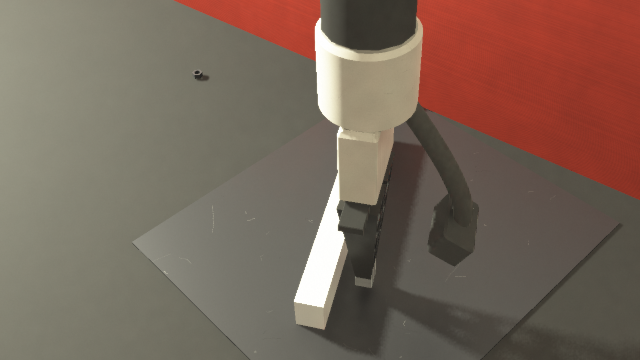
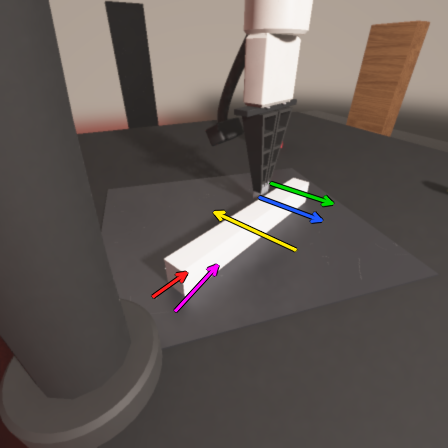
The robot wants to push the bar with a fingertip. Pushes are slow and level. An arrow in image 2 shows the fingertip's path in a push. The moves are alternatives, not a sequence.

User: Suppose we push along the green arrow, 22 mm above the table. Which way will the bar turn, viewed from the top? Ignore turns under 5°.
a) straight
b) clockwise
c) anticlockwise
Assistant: b

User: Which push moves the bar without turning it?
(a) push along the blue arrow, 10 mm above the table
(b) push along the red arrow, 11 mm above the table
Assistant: (b)
